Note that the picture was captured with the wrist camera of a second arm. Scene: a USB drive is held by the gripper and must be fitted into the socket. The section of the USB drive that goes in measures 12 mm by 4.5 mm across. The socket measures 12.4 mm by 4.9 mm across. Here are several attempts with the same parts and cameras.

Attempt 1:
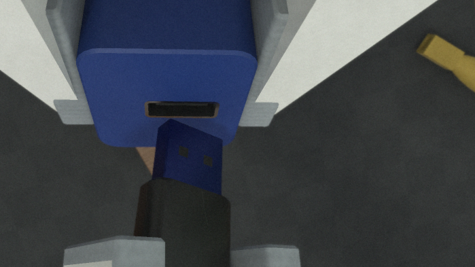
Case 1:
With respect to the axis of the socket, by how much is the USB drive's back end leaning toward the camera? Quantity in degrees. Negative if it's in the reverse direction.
4
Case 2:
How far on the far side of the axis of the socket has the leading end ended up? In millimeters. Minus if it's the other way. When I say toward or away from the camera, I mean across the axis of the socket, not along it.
3.5
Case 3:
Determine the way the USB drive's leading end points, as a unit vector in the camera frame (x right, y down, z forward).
[0.08, -0.82, 0.57]

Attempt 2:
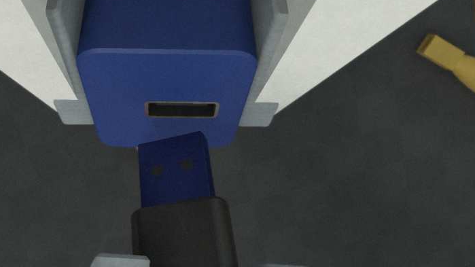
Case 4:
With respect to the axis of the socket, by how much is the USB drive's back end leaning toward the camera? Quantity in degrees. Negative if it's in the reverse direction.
-1
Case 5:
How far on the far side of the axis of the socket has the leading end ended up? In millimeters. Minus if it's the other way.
1.4
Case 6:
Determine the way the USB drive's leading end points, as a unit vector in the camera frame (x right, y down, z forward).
[-0.10, -0.86, 0.50]

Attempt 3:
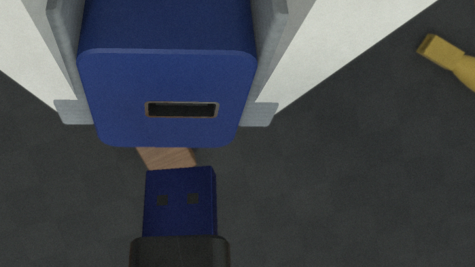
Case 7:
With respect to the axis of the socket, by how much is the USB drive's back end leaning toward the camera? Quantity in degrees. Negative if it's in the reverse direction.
0
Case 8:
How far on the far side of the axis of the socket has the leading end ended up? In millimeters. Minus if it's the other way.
3.8
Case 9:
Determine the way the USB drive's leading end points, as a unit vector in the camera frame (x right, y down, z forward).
[0.02, -0.85, 0.52]

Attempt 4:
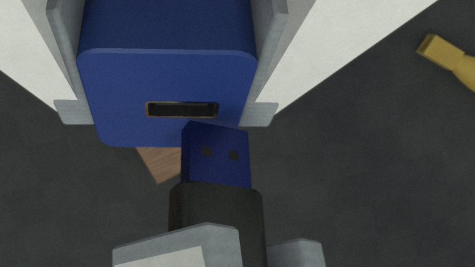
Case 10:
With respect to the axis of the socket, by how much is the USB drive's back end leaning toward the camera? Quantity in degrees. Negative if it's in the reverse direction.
0
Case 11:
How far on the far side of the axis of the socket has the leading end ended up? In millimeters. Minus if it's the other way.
4.4
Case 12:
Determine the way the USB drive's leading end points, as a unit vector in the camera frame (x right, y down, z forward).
[0.03, -0.85, 0.52]

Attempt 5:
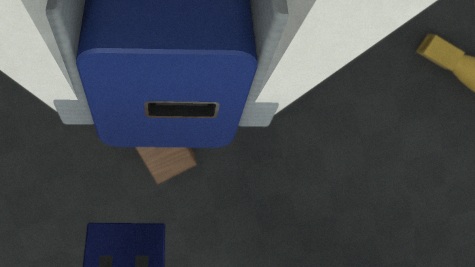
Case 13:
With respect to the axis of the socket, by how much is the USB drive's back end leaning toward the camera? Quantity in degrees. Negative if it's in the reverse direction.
-1
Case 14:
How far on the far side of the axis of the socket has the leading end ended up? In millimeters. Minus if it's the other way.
0.0
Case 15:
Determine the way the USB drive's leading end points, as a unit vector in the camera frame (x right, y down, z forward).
[0.00, -0.86, 0.51]

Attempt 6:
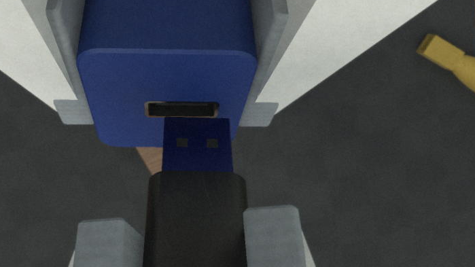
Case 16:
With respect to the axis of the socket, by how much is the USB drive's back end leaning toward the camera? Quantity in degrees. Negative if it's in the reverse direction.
7
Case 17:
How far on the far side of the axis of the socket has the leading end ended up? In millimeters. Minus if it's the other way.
2.1
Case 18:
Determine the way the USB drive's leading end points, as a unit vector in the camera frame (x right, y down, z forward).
[0.02, -0.78, 0.63]
